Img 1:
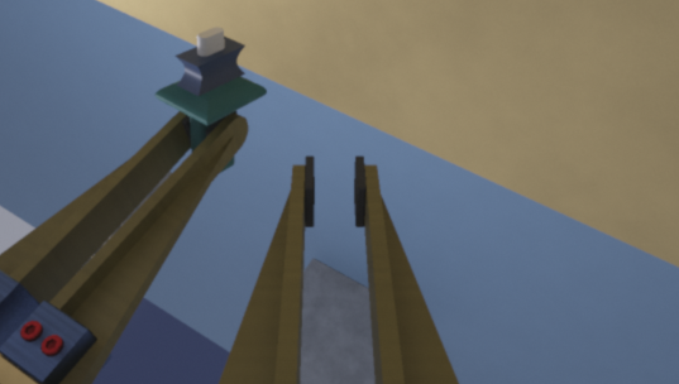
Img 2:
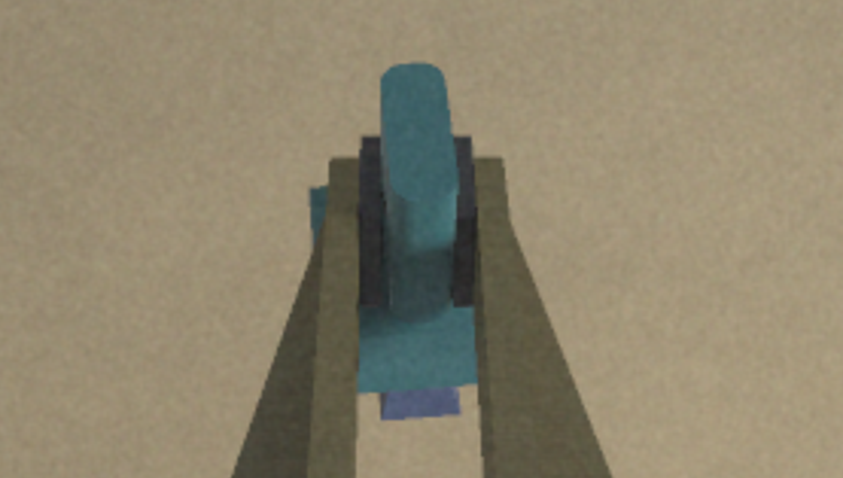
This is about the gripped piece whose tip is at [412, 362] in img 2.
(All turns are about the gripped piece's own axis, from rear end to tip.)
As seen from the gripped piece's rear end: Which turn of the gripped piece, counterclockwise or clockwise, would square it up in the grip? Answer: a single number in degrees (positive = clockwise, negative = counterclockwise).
+5

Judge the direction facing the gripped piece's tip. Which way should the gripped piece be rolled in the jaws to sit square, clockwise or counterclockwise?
counterclockwise
